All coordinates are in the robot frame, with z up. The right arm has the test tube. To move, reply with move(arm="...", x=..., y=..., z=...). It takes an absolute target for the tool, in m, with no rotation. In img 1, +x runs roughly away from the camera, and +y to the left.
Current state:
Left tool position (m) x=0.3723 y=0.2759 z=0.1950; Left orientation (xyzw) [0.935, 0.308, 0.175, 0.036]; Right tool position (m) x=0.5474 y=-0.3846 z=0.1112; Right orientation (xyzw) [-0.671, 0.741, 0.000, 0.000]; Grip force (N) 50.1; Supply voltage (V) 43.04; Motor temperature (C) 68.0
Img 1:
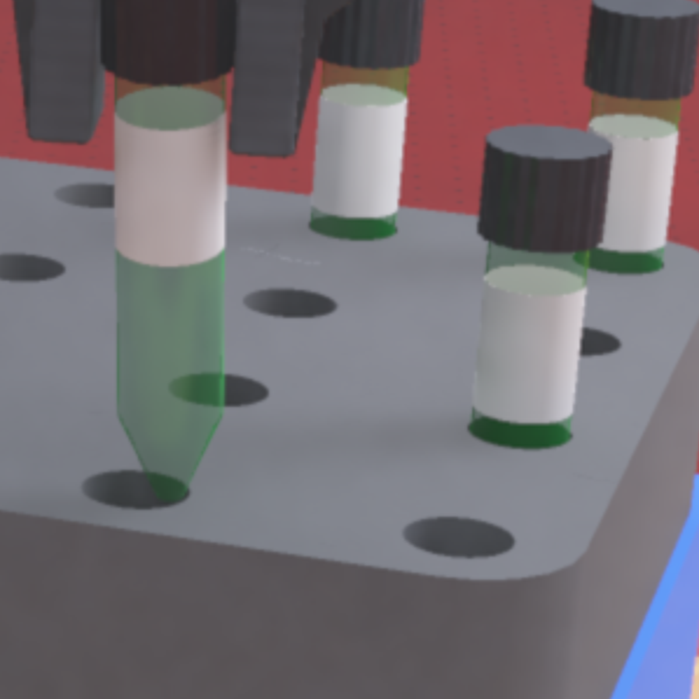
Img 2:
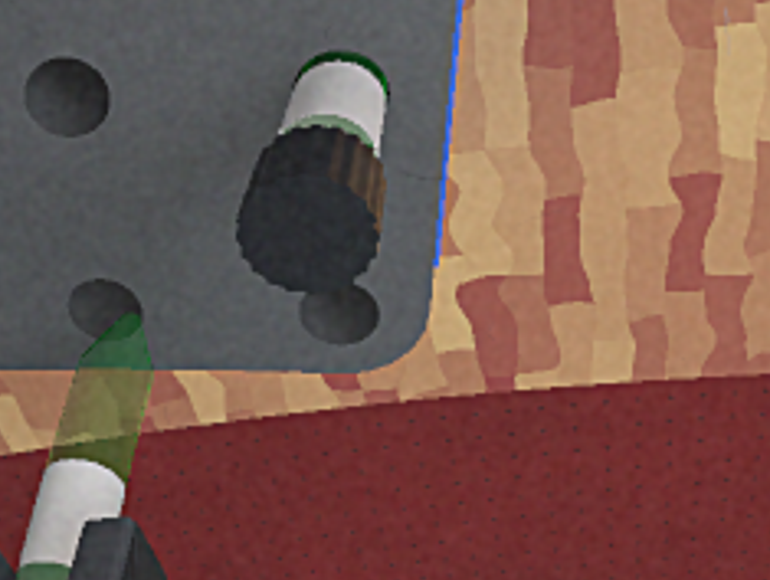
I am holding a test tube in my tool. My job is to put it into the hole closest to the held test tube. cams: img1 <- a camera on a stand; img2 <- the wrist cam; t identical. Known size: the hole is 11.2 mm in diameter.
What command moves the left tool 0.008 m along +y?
move(arm="left", x=0.3723, y=0.2839, z=0.1950)
